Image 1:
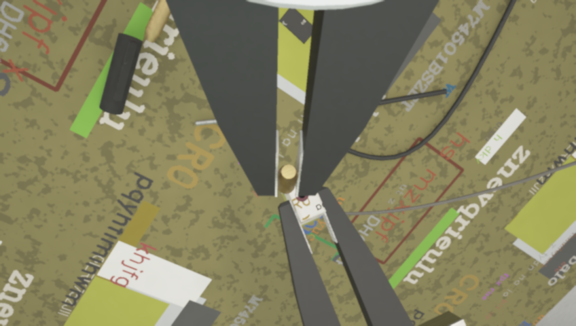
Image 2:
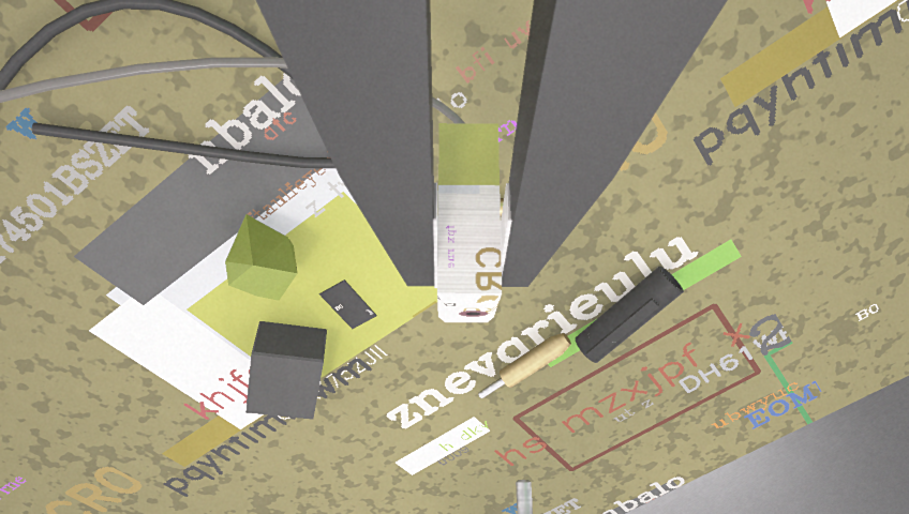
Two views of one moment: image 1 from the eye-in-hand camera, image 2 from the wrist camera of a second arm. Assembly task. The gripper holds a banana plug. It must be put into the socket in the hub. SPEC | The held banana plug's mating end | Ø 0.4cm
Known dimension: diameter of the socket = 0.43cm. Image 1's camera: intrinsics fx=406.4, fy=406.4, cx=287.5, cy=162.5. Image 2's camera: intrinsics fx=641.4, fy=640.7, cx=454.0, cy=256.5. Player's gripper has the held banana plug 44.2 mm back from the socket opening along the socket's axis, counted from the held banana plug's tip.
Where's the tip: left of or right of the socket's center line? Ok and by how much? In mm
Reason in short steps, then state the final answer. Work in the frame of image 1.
Tip at [285, 190], socket at [301, 195]
Gap along the axis ≈ 44.2 mm
Pushed straight in, it lands at [283, 203]
Its miss has a component of 18.9 px left
Scale that way ≈ 1.62 px/mm
Offset = 18.9 / 1.62 = 11.7 mm
So: Left, 11.7 mm

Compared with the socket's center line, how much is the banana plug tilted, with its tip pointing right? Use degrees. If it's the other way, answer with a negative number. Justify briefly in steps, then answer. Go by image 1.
Tip at [285, 190]
50 mm back along its center line: [288, 172]
If it were straight, that would be at [288, 167]
The difference has a component of 0.4 px left
At about 2.56 px/mm, that's 0.4 / 2.56 = 0.2 mm
Its back end leans asin(0.2 / 50) = 0° that way
So: 0

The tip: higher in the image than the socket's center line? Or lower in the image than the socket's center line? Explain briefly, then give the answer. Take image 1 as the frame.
Tip at [285, 190], socket at [301, 195]
Gap along the axis ≈ 44.2 mm
Pushed straight in, it lands at [283, 203]
Its miss has a component of 8.1 px down in the image
Scale that way ≈ 1.61 px/mm
Offset = 8.1 / 1.61 = 5.0 mm
So: Lower

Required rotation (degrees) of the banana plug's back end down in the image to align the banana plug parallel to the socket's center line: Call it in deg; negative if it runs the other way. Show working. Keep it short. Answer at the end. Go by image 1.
Tip at [285, 190]
50 mm back along its center line: [288, 172]
If it were straight, that would be at [288, 167]
The difference has a component of 4.9 px down in the image
At about 2.5 px/mm, that's 4.9 / 2.5 = 2.0 mm
Its back end leans asin(2.0 / 50) = 2° that way, so its tip points up in the image
So: -2
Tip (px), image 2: [523, 479]
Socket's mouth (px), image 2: [473, 313]
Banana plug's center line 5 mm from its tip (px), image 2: [524, 500]
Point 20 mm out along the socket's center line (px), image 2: [473, 385]
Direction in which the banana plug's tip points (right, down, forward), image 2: [-0.02, -0.94, 0.33]
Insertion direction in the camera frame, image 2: [0.00, -0.95, 0.30]
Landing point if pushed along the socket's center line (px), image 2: [518, 313]

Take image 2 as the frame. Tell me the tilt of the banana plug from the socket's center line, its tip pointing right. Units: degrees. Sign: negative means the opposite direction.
-1
